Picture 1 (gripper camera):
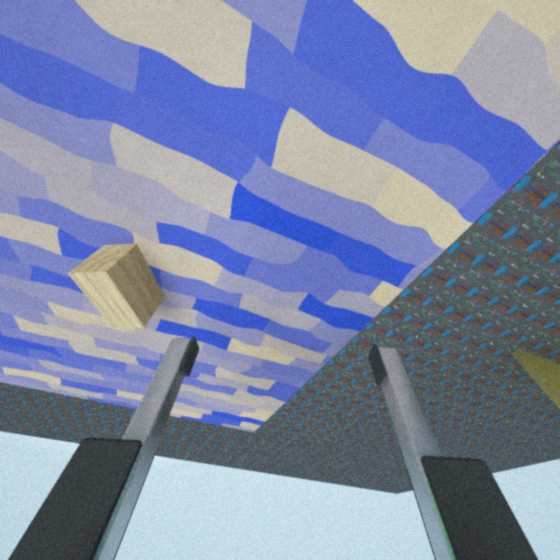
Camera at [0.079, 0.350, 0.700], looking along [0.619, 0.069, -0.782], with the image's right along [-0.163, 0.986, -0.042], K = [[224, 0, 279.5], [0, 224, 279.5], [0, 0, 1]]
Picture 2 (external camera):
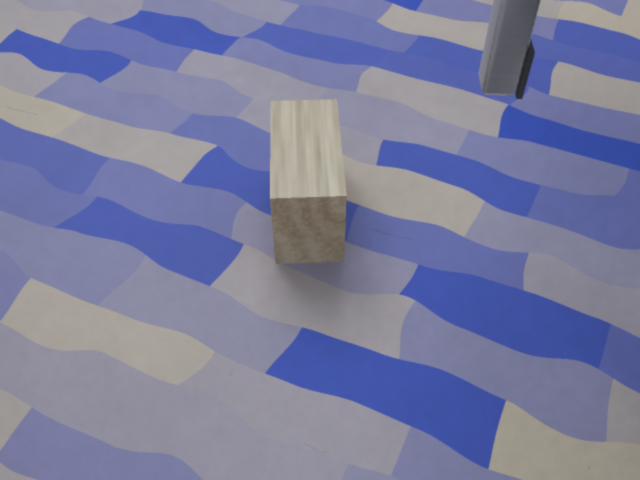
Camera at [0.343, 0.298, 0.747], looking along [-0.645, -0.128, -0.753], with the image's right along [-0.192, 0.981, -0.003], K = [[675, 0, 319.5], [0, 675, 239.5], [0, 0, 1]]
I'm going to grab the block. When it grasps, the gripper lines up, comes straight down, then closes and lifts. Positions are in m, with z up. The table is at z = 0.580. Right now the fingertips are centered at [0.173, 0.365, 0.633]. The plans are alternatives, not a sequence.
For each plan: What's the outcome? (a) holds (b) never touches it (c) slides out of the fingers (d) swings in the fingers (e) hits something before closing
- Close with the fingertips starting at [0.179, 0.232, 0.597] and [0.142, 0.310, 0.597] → c
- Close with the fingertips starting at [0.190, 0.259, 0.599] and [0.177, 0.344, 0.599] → e
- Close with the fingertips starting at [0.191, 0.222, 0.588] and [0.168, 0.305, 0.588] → a
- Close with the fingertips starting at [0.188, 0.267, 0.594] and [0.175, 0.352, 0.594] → e
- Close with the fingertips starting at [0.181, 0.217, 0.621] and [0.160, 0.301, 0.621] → b
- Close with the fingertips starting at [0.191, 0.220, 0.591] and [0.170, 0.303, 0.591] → a
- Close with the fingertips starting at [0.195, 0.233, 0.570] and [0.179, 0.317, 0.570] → e
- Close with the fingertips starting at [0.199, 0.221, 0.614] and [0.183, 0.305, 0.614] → b
